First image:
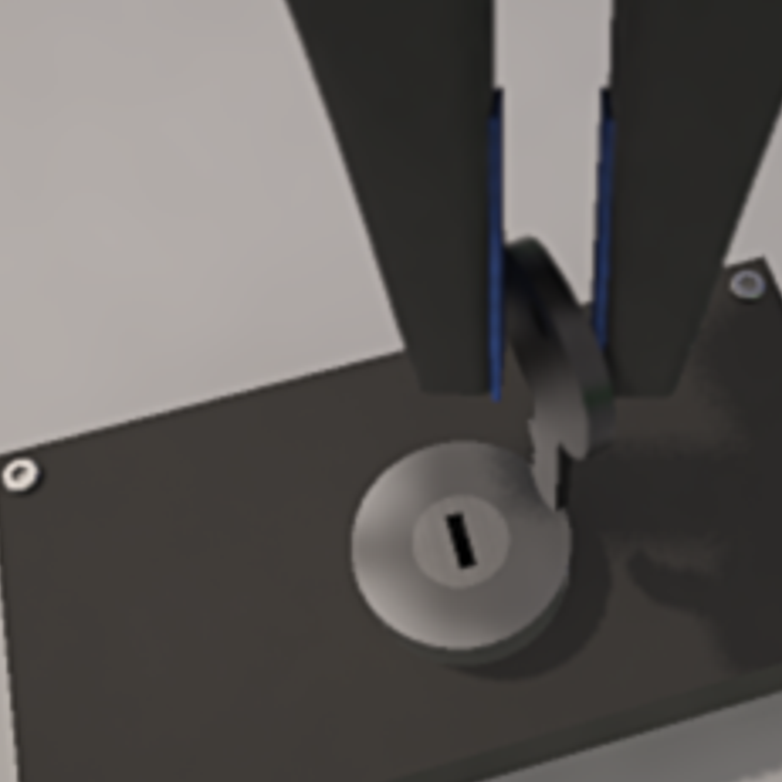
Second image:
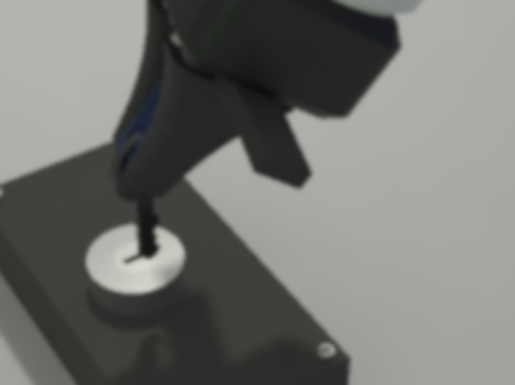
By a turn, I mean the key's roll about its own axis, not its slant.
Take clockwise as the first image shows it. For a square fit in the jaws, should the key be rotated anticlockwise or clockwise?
clockwise

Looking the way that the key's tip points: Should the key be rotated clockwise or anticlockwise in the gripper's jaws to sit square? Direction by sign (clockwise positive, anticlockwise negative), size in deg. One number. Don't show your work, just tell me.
27

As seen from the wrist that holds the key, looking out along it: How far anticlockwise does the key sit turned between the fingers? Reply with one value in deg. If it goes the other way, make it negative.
27
